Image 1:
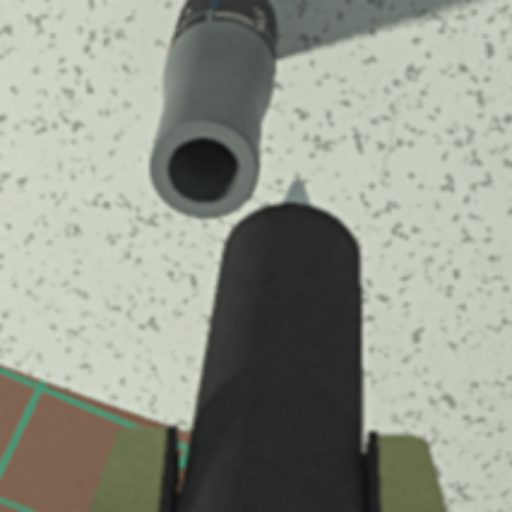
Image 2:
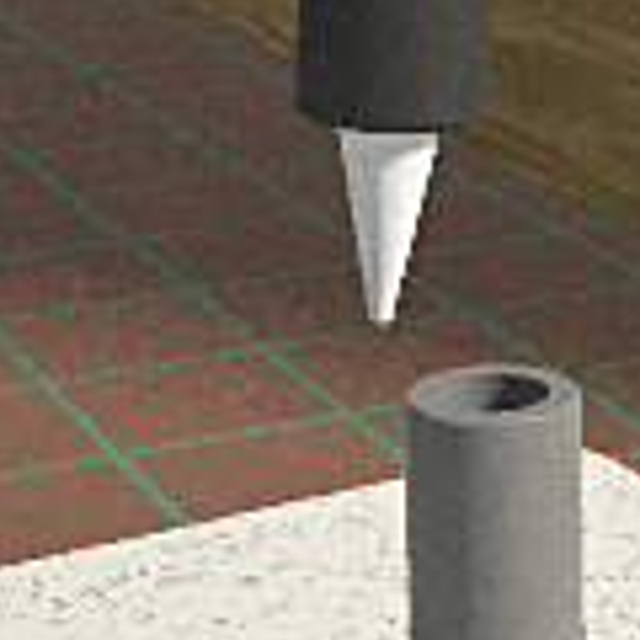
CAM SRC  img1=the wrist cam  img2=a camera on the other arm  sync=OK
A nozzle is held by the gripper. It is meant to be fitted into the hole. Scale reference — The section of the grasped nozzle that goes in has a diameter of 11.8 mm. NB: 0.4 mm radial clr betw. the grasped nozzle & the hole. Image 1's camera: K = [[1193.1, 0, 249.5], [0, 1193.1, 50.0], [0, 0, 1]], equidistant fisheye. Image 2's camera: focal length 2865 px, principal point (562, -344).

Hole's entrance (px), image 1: (203, 170)
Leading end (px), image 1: (297, 185)
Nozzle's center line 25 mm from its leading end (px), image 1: (291, 266)
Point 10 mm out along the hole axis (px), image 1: (199, 196)
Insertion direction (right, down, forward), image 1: [0.03, -0.33, 0.95]
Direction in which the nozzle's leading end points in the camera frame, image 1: [0.07, -0.38, 0.92]
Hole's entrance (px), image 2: (491, 392)
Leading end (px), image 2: (380, 318)
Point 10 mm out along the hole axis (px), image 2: (489, 302)
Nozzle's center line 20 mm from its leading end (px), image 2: (388, 141)
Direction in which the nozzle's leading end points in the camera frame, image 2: [-0.05, 1.00, 0.05]
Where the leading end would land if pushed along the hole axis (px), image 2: (381, 364)
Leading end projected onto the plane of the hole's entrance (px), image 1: (297, 173)
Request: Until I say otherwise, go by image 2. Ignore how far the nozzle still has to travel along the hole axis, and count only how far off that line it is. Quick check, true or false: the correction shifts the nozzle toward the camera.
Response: True
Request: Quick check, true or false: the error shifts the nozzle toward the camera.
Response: False
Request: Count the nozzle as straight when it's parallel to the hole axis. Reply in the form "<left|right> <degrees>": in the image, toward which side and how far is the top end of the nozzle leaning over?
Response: right 4
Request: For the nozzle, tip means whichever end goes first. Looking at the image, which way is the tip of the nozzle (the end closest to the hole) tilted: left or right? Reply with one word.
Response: left
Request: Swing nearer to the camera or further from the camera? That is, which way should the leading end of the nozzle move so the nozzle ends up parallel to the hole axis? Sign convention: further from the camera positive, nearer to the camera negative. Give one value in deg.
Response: +1
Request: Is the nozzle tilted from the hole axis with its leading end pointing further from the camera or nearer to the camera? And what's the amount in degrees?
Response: 1 deg nearer
